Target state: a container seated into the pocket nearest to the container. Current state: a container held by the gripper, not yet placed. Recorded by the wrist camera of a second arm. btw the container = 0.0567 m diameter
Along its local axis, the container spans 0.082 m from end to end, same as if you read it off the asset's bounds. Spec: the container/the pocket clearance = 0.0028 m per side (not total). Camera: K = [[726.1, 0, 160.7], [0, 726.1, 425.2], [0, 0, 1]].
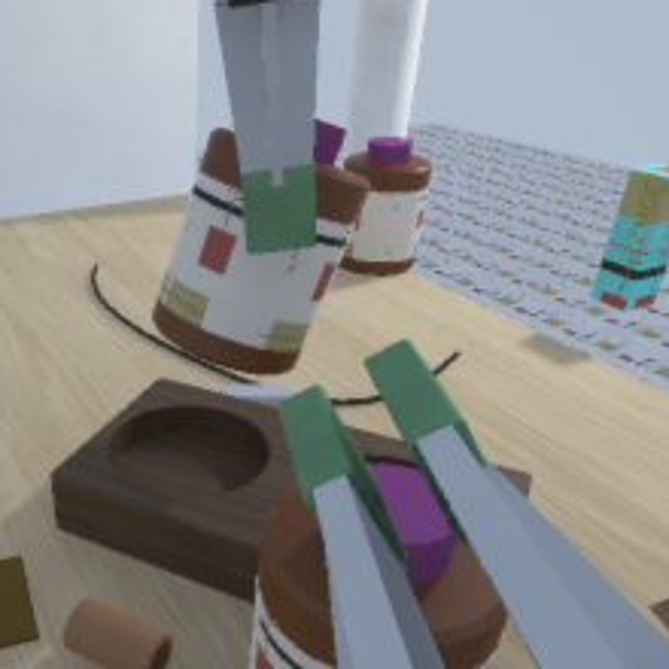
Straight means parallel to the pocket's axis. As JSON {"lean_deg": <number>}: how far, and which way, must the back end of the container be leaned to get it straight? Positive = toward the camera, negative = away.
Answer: {"lean_deg": 8.3}
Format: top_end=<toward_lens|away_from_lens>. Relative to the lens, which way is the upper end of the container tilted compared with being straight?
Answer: top_end=away_from_lens
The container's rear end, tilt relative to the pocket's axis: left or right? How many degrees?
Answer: 17.6° right
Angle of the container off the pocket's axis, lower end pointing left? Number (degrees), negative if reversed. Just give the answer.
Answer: 17.6
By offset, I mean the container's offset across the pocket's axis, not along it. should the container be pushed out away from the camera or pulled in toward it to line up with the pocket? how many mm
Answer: pulled in toward the camera, 16 mm
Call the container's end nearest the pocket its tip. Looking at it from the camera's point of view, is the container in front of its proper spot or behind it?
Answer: behind
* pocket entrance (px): (188, 447)
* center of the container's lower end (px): (222, 343)
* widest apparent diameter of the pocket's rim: 162 px
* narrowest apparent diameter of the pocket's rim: 92 px
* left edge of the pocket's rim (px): (108, 444)
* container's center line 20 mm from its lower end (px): (240, 293)
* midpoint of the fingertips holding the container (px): (272, 208)
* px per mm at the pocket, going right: 2.6
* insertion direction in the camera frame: [0.01, 0.84, 0.54]
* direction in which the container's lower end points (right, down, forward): [-0.30, 0.86, 0.41]
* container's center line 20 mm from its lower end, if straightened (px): (224, 293)
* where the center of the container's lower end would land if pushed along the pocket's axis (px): (218, 425)
